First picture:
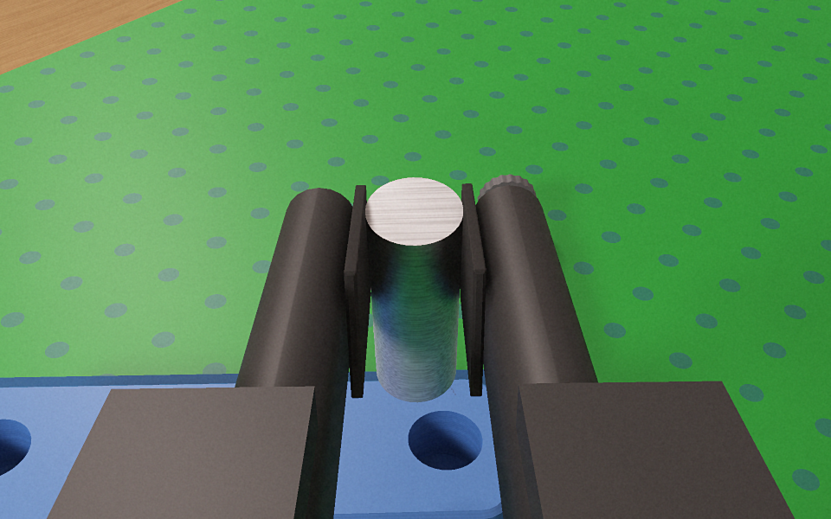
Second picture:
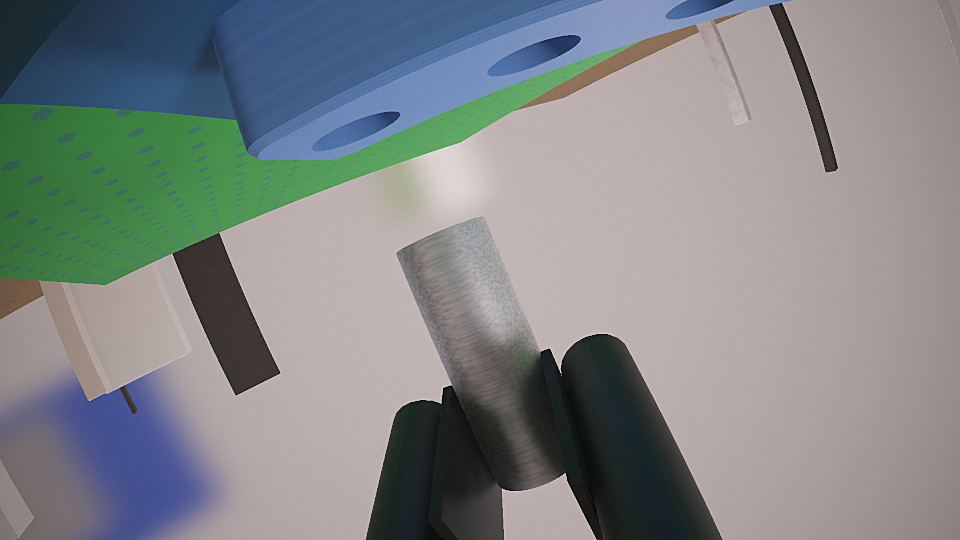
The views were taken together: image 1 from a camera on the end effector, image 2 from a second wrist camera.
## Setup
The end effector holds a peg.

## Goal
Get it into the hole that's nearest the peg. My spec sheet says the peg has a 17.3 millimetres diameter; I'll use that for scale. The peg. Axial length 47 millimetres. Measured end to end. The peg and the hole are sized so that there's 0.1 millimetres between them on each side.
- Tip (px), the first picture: (416, 368)
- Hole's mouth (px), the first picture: (445, 439)
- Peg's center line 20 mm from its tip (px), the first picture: (415, 309)
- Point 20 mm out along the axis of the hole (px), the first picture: (449, 380)
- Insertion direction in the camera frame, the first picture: [-0.03, 0.77, 0.63]
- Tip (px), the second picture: (440, 235)
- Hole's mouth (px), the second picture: (355, 131)
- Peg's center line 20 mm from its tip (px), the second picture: (483, 337)
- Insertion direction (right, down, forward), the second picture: [-0.37, -0.92, -0.15]
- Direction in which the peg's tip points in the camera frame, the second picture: [-0.39, -0.92, -0.02]
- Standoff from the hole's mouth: 2.35 cm
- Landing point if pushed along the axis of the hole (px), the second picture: (392, 115)
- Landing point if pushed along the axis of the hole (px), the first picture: (413, 438)

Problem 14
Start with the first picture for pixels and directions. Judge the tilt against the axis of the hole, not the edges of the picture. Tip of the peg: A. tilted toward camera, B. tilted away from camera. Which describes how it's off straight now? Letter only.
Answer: B

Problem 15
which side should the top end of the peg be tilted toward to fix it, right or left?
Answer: right

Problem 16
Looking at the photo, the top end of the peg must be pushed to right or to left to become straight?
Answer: right

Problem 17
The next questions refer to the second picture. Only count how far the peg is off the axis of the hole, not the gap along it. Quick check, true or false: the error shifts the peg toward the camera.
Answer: True

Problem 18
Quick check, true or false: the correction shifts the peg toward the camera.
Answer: False

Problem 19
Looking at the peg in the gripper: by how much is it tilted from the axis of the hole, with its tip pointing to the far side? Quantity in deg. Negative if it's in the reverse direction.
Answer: 8
